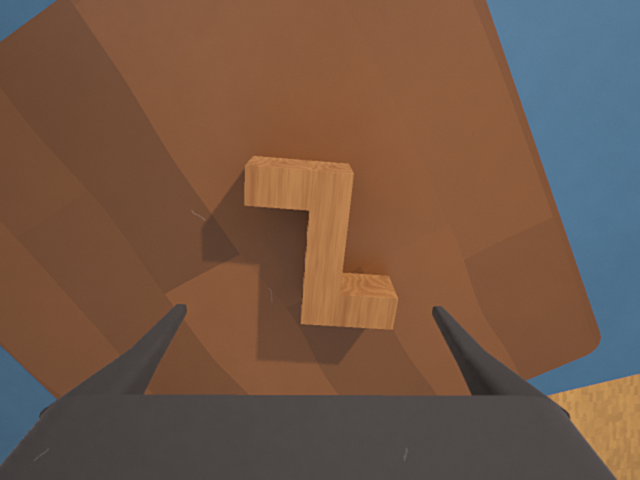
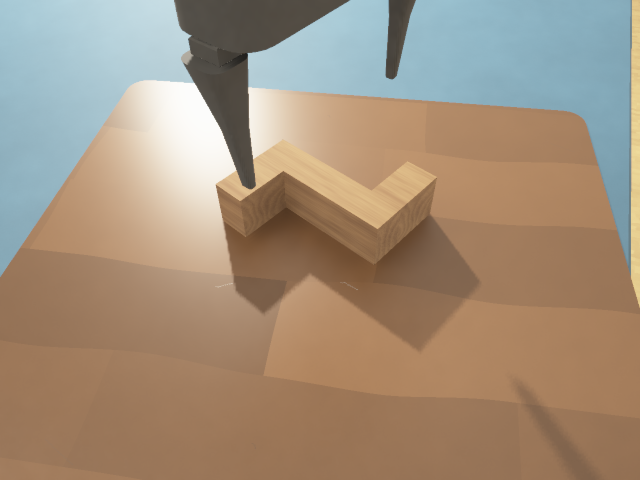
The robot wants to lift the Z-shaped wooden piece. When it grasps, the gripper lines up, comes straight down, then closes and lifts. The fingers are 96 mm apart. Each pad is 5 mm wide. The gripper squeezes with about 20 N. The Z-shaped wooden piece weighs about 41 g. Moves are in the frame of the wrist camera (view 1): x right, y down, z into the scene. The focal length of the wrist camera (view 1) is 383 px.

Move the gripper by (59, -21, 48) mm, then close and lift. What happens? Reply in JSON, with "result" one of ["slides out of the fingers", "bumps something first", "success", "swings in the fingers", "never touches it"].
{"result": "bumps something first"}

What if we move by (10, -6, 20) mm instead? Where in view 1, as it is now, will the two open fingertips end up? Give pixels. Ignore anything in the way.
(225, 287) and (441, 289)

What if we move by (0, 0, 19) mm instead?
(201, 300) and (419, 302)

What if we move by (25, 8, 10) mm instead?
(256, 323) and (485, 325)

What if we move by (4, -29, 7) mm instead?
(202, 233) and (436, 236)
